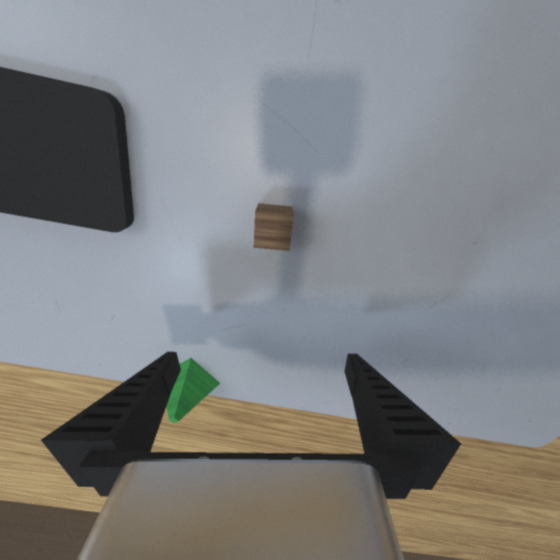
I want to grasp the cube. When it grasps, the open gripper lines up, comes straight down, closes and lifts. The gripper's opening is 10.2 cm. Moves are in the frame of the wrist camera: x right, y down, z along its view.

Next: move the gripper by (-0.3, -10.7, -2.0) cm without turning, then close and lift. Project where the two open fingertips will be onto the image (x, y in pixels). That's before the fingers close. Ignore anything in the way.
(157, 172) and (349, 174)

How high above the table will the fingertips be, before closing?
0.7 cm

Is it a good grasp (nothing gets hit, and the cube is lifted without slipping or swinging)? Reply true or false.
false

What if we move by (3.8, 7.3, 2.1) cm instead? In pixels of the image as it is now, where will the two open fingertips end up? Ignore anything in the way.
(246, 455) and (392, 456)

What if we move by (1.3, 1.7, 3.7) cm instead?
(216, 366) and (350, 368)
